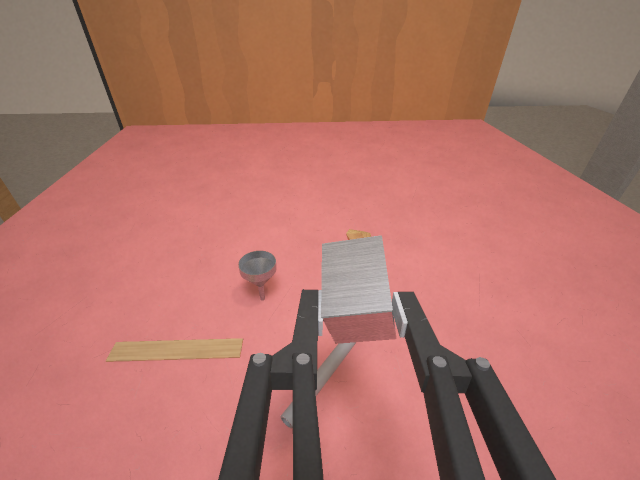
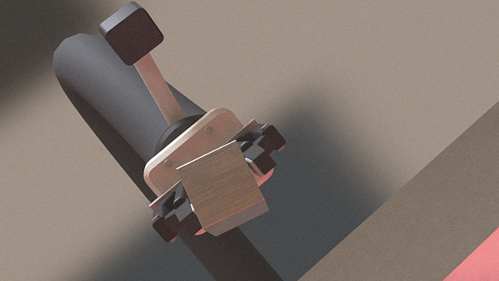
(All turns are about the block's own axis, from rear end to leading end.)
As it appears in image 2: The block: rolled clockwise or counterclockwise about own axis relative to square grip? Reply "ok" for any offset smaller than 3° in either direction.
Clockwise
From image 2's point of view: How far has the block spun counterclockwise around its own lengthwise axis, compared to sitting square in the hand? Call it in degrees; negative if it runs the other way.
-15
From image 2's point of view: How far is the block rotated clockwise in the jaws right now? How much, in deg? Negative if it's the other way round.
15
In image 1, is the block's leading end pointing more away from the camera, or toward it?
Away
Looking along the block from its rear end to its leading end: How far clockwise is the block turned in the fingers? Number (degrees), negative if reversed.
-15
